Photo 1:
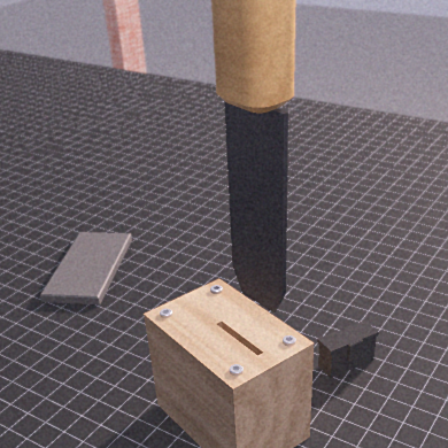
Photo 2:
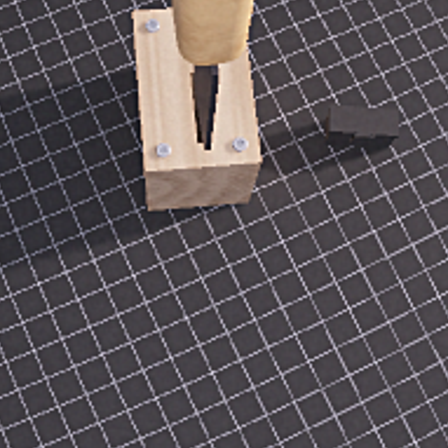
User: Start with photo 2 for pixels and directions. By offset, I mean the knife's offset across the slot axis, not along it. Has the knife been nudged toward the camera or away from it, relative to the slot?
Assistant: Toward it
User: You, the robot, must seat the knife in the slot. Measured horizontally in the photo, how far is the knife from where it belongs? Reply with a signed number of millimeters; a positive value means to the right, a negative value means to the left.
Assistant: +1.2 mm
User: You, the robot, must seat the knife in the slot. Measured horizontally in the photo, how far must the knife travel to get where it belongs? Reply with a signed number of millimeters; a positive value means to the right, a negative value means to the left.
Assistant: -1.2 mm
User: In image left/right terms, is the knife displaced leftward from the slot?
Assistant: No
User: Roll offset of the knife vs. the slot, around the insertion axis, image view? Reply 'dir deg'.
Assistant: ccw 3
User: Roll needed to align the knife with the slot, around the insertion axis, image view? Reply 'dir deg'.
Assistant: cw 3
